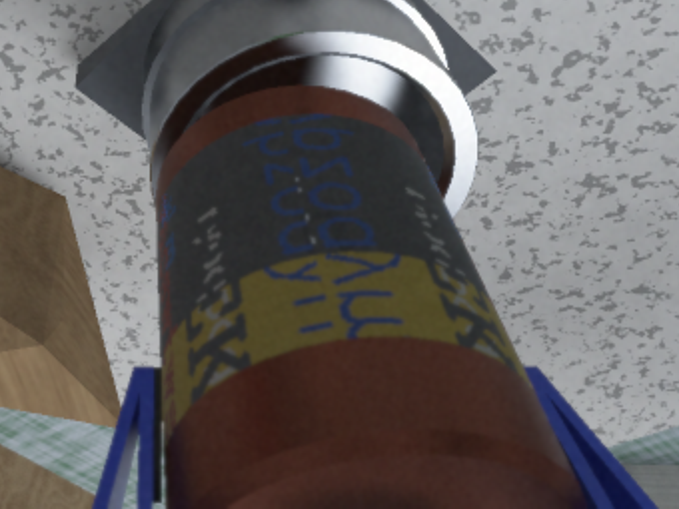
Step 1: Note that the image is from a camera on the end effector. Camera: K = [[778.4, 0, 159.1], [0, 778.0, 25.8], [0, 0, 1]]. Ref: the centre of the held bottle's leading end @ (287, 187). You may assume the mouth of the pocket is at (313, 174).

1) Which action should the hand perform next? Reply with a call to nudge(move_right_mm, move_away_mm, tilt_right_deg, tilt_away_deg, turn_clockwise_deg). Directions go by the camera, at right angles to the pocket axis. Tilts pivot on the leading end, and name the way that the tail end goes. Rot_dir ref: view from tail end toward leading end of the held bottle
nudge(6.4, 3.2, 0, -4, 0)
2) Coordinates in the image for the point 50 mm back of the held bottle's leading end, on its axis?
(336, 393)
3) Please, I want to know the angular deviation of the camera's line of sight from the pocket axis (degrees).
40°
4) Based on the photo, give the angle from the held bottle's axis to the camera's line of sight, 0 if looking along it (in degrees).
44°
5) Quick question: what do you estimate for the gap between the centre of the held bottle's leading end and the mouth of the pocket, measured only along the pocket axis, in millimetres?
6.2 mm
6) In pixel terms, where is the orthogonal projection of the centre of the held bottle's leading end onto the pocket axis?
(318, 191)
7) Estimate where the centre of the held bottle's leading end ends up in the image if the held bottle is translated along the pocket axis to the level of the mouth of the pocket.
(283, 170)
